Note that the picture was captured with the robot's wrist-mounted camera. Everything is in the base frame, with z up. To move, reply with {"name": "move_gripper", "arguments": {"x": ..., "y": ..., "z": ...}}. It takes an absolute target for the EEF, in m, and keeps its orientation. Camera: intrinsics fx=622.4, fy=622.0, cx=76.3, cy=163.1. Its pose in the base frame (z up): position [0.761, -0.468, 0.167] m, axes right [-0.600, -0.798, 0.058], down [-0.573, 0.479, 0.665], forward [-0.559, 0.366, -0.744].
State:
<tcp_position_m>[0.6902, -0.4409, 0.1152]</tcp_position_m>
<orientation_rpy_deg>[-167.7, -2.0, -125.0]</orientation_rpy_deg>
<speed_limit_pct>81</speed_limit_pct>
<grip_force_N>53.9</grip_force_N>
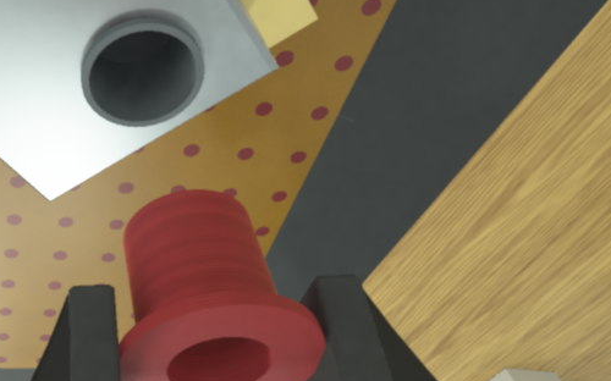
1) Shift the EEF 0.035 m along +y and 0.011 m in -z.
{"name": "move_gripper", "arguments": {"x": 0.6902, "y": -0.4059, "z": 0.1042}}
